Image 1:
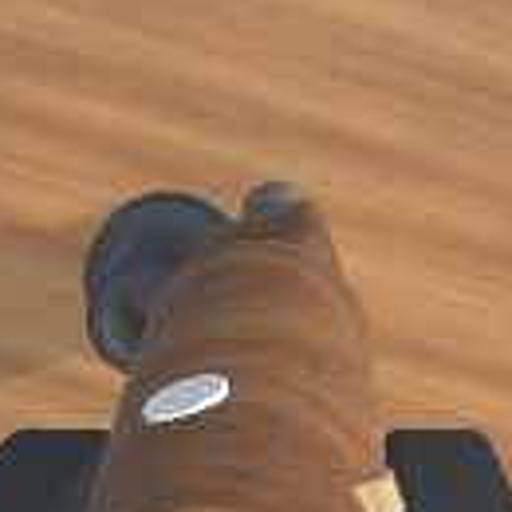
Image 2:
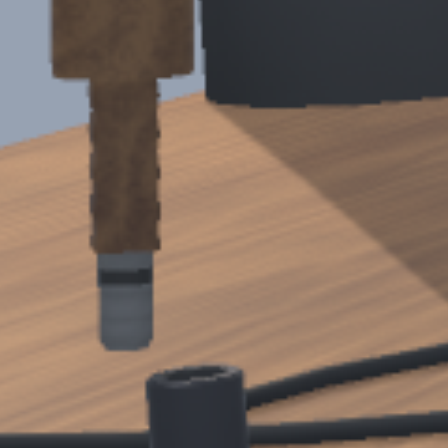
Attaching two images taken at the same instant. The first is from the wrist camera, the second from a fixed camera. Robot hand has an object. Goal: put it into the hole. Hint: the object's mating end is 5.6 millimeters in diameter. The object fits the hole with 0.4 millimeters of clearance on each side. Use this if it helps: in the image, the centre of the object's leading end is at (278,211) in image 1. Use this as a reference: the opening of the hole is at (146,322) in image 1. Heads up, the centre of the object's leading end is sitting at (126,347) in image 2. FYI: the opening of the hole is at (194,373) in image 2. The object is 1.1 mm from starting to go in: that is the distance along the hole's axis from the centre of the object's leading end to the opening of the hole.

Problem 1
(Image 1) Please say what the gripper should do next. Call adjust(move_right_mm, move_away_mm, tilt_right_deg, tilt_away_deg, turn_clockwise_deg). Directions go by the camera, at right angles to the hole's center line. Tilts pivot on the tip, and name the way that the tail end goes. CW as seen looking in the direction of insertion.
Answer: adjust(-6.9, 12.4, -2, -3, 0)
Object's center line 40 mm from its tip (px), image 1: (248,428)
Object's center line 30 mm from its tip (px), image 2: (123,54)
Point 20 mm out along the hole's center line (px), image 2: (179,173)
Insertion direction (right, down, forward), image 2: [0.07, 1.00, 0.01]
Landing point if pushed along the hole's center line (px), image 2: (127,358)
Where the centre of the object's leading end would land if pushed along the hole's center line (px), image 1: (278,207)

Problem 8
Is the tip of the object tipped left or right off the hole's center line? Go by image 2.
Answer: Left

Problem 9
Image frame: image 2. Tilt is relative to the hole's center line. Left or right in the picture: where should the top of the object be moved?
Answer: Left
